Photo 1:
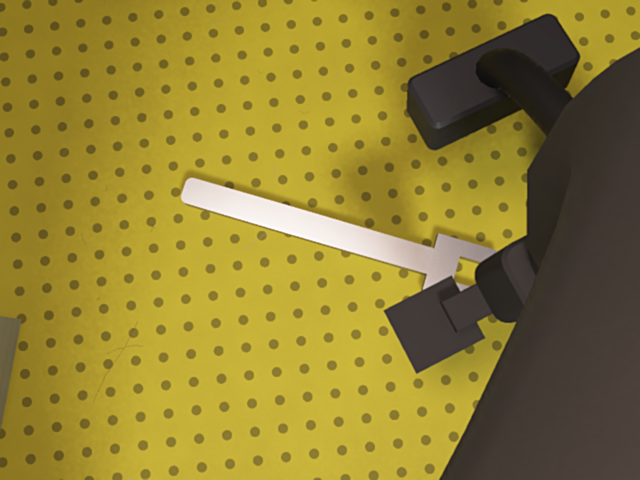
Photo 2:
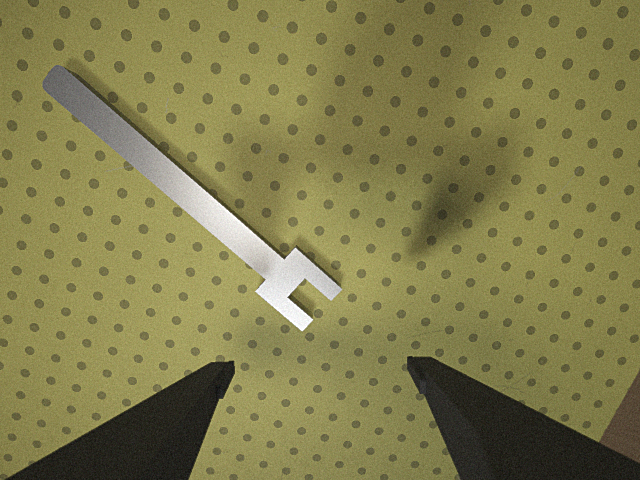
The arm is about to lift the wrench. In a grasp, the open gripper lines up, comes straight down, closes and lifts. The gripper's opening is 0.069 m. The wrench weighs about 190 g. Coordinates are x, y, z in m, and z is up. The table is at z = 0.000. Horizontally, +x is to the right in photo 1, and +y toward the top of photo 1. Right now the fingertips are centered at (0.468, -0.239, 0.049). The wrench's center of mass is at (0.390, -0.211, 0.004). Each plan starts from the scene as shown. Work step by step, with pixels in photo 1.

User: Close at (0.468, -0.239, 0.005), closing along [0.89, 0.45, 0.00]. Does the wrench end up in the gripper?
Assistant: Open fingertips: (436, 318) and (547, 261)
Their height above the table: 0.005 m
Way in: clear.
The fingers overlap it by 0.004 m from their tips.
They meet a corner or a slope.
That's too steep for friction to hold.
Answer: No

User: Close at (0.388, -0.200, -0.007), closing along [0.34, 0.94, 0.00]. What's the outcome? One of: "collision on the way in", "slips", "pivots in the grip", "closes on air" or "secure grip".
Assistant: Open fingertips: (324, 279) and (365, 166)
Their height above the table: -0.007 m
Way in: a finger hits the table at (363, 159).
Answer: collision on the way in

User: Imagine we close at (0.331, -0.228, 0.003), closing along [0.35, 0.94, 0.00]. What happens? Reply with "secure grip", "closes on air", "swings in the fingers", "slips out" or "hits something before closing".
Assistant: Open fingertips: (220, 329) and (265, 212)
Their height above the table: 0.003 m
Way in: a finger hits the wrench at (269, 211).
Answer: hits something before closing
